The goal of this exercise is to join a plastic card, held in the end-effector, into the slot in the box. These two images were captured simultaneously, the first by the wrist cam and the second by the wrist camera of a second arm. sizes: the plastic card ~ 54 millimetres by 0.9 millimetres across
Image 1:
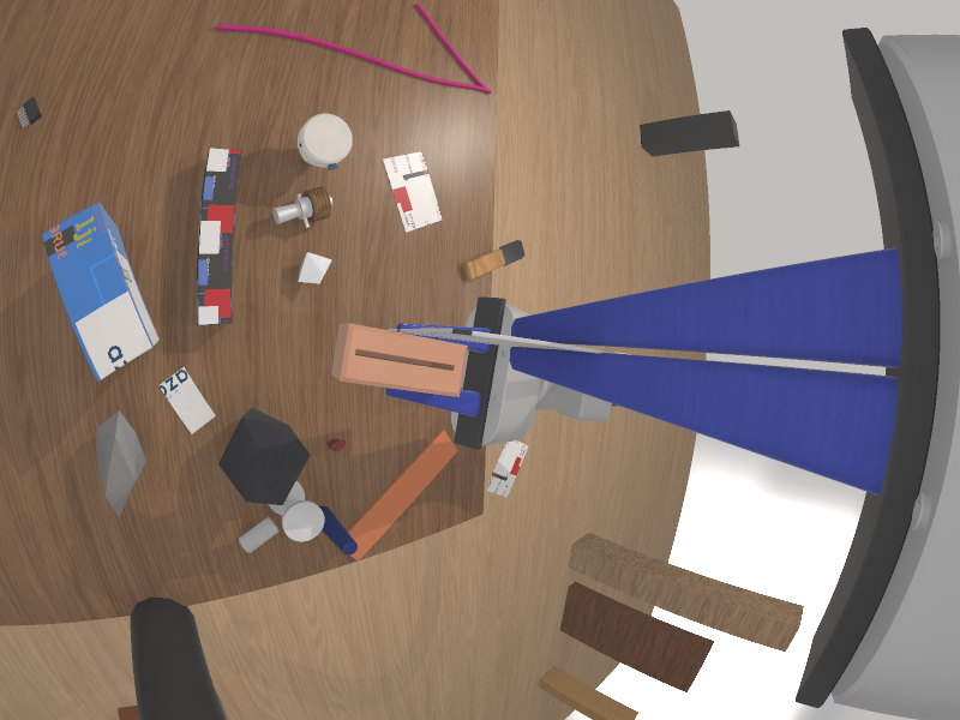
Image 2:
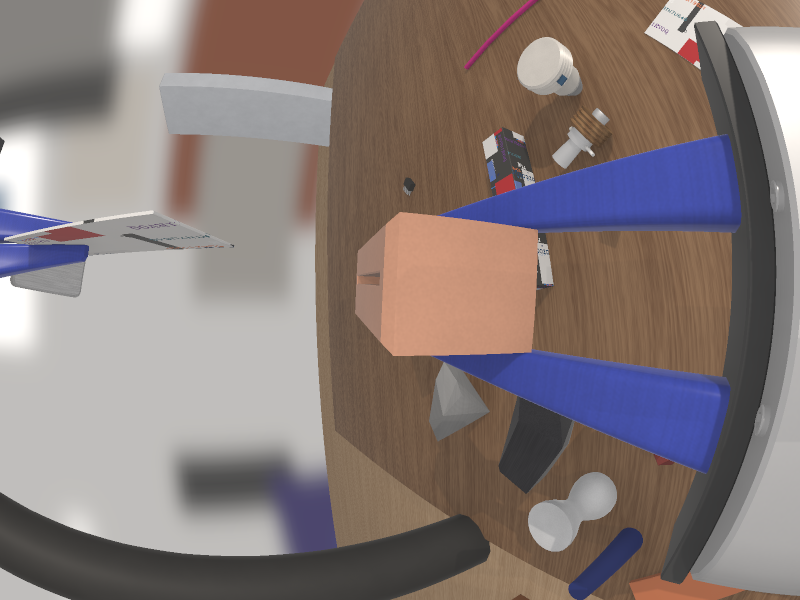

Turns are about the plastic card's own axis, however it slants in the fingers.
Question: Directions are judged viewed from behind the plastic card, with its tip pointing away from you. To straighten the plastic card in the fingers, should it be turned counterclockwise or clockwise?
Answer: Counterclockwise
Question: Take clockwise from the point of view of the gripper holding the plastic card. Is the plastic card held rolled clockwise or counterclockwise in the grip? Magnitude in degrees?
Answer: Clockwise, 4°
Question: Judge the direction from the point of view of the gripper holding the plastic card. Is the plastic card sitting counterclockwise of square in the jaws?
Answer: No
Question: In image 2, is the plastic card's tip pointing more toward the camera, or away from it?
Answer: Toward
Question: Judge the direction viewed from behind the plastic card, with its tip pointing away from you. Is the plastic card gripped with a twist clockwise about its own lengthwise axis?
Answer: Yes
